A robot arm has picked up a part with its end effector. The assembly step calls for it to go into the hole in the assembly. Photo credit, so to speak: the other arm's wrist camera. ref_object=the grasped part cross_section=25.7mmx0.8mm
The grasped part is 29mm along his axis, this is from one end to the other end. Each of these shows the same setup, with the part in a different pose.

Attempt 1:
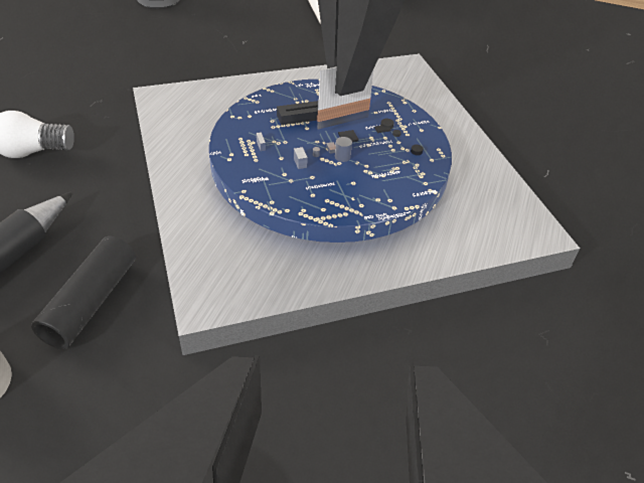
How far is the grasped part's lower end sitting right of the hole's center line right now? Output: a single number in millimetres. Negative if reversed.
14.0
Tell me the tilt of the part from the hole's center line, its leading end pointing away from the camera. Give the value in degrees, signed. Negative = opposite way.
0
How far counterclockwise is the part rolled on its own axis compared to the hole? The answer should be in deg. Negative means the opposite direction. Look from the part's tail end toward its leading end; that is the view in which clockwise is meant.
9
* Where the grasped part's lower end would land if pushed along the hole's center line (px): [343, 123]
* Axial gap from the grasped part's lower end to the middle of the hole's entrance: 0.4 mm

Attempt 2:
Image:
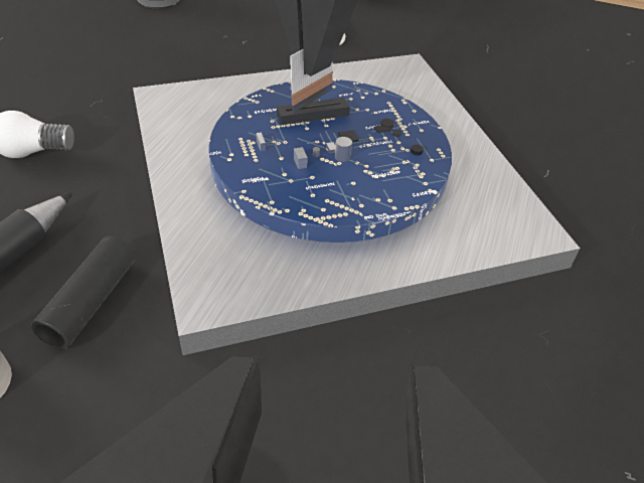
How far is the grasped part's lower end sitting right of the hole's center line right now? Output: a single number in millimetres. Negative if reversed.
-0.4
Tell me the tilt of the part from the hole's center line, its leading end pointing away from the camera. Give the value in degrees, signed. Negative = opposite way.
3
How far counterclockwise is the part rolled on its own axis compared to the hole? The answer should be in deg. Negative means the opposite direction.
28
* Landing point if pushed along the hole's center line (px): [312, 103]
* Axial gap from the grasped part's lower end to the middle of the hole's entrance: 1.6 mm

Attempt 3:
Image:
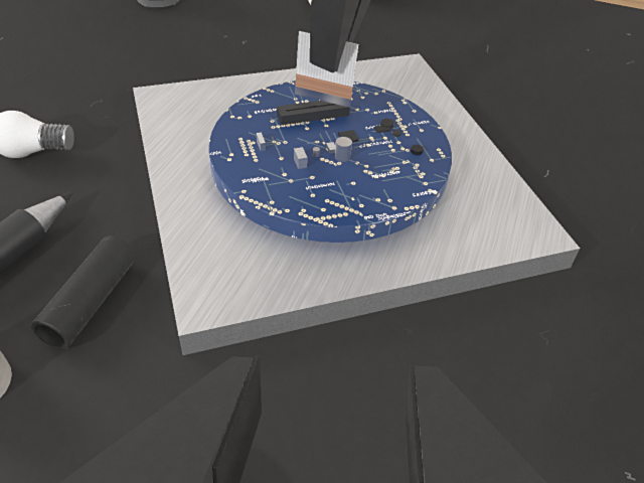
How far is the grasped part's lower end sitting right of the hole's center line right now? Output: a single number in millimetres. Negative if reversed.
3.8
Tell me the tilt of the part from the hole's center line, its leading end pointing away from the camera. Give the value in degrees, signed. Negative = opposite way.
-3
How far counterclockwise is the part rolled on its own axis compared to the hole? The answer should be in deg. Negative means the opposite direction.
-35
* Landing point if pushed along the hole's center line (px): [321, 119]
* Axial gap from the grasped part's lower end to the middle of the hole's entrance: 10.0 mm

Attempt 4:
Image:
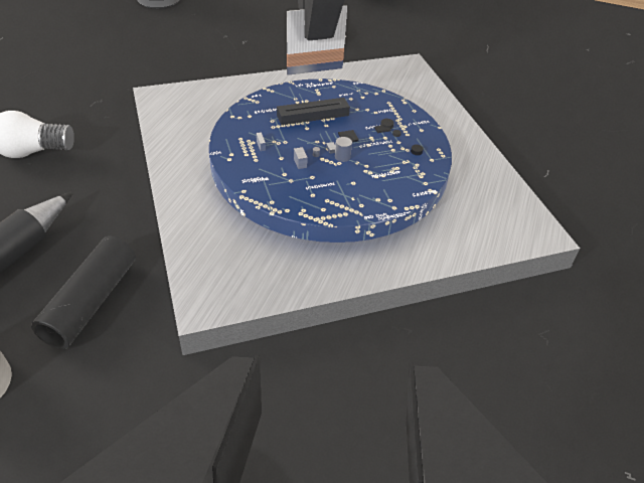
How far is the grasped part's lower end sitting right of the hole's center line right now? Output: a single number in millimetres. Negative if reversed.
0.0
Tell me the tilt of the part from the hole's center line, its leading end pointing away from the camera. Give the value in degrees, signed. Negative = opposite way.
0
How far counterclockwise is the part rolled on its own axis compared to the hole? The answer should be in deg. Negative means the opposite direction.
0
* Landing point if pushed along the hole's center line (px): [313, 106]
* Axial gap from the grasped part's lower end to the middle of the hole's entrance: 18.3 mm

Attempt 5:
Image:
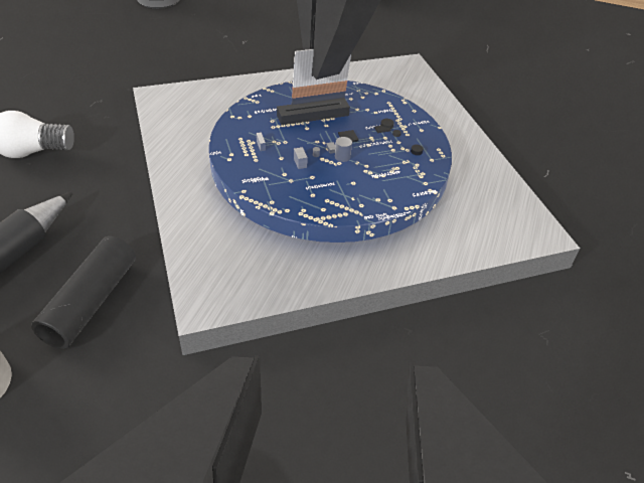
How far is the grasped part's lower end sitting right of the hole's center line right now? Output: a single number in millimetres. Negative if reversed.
2.2
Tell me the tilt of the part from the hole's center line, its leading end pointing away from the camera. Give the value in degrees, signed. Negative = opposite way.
8
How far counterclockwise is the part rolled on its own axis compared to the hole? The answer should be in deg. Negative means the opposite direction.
0
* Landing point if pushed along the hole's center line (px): [318, 105]
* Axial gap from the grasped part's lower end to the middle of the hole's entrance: 2.8 mm

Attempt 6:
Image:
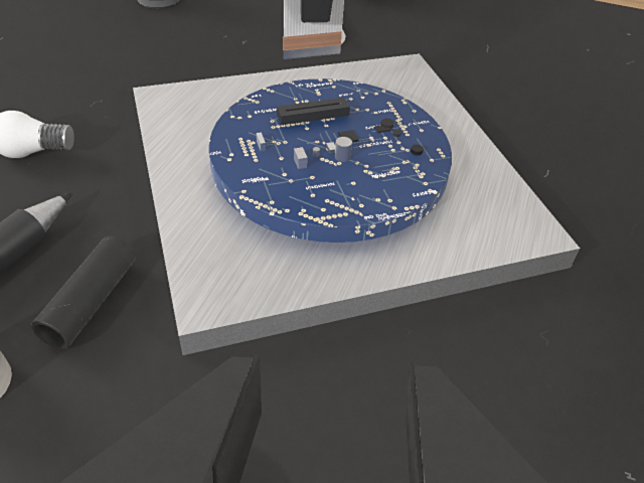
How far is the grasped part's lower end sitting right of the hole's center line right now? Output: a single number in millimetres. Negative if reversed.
-1.6
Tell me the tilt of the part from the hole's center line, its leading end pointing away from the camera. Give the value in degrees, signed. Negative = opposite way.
-3
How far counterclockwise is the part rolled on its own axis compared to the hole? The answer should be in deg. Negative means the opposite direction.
1
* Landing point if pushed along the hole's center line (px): [309, 109]
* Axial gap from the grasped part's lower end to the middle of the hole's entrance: 27.1 mm

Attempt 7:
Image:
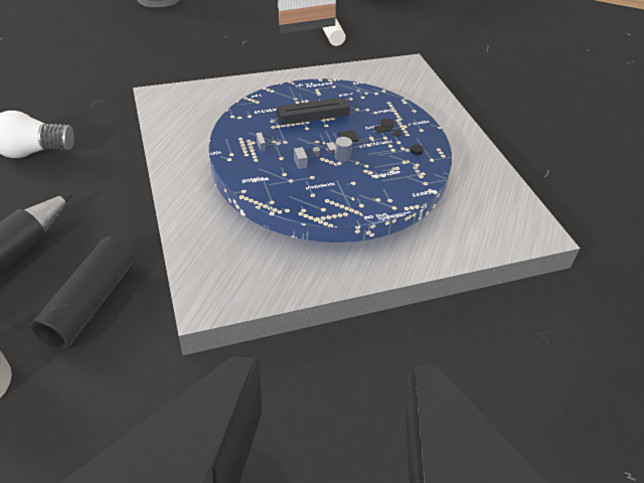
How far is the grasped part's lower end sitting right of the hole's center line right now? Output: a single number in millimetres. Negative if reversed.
-3.9
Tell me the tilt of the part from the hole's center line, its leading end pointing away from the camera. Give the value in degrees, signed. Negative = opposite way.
-5
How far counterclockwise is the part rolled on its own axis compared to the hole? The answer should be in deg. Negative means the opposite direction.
2
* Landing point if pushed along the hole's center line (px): [305, 91]
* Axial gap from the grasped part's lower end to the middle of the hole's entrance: 31.8 mm

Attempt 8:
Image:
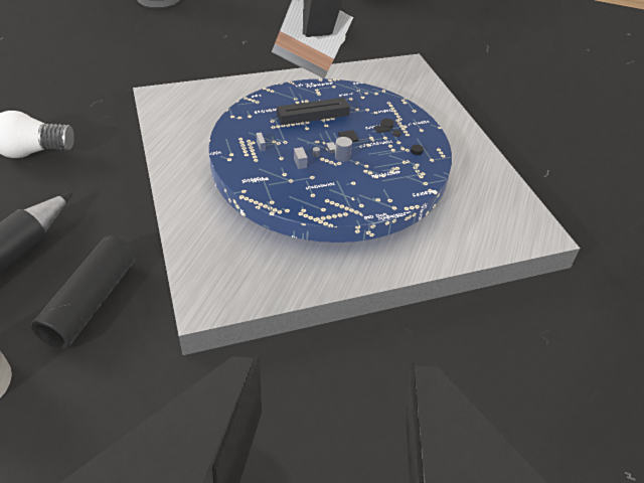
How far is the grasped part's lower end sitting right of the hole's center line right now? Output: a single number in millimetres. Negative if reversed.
-7.4
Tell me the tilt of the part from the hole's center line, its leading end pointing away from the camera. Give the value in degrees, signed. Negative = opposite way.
-7
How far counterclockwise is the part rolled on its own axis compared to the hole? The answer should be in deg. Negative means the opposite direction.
-32
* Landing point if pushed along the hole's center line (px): [297, 109]
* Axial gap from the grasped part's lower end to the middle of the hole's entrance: 22.8 mm
